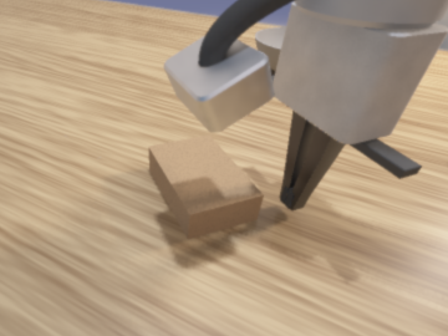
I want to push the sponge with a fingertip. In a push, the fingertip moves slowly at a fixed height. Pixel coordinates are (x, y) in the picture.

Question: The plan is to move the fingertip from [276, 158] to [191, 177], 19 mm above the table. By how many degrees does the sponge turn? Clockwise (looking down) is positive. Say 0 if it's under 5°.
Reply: 0
